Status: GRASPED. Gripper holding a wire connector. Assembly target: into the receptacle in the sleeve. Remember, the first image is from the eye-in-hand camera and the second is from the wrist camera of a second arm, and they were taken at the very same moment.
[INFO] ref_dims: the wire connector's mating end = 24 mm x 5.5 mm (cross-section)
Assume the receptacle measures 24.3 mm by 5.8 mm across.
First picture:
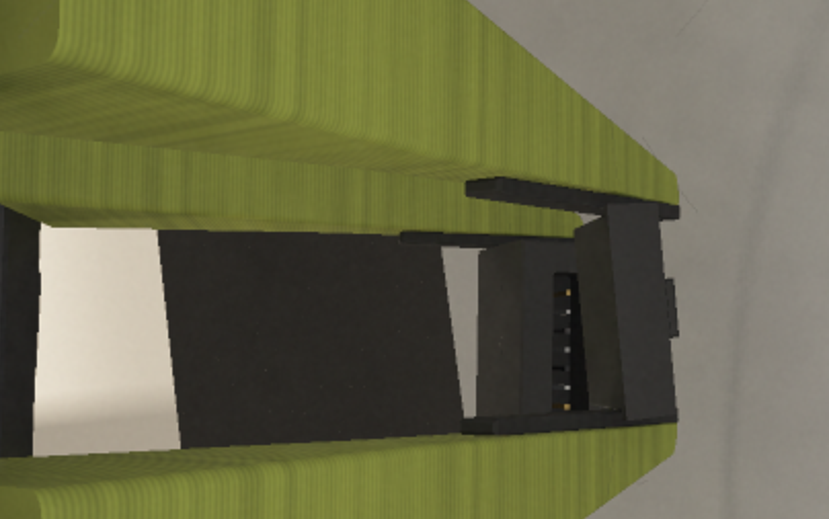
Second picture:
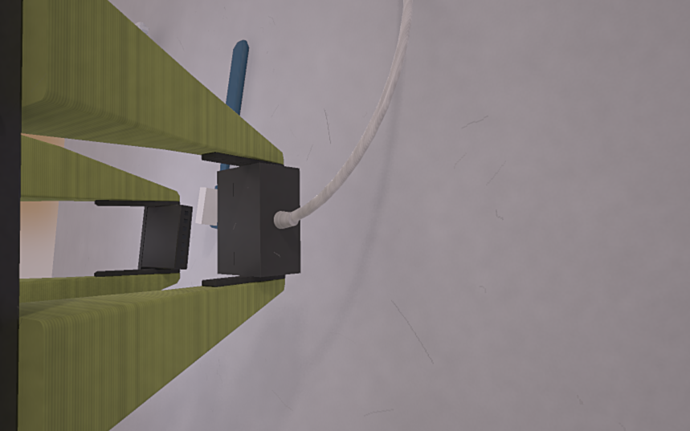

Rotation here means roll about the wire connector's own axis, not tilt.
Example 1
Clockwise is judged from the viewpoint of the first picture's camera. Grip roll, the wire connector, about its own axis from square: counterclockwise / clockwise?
counterclockwise
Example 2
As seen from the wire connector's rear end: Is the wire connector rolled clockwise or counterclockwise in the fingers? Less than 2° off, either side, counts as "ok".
counterclockwise
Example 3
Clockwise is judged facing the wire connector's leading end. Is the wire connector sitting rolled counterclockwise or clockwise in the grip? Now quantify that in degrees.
clockwise, 6°
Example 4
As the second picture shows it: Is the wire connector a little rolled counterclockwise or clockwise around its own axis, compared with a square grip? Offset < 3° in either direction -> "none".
clockwise
